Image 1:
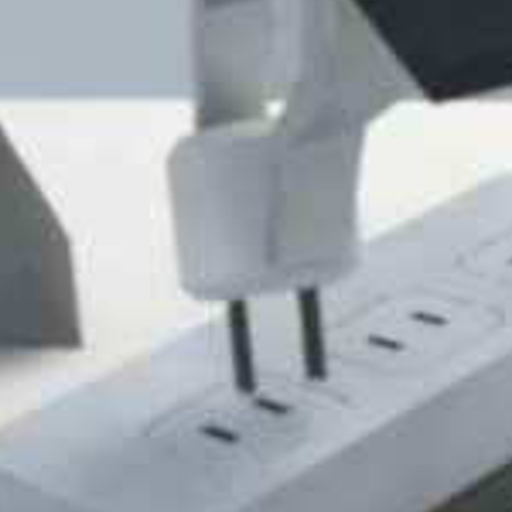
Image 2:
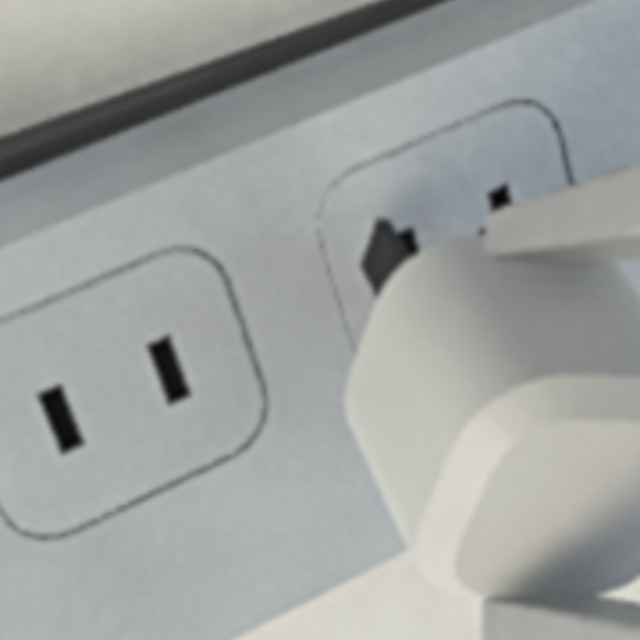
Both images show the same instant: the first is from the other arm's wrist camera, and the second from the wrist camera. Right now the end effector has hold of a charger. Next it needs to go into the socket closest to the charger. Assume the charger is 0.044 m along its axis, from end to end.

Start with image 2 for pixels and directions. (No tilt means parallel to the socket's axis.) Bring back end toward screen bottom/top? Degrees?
Toward screen top, 21.0°

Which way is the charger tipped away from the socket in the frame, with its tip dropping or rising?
rising

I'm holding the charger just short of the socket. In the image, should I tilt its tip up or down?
Down

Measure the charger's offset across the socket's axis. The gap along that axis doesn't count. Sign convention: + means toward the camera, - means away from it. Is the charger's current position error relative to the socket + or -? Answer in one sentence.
The error is +.

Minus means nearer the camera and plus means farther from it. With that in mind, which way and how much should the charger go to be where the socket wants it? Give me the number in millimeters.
+6 mm

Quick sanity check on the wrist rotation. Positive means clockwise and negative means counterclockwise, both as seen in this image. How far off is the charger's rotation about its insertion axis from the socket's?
26.9°
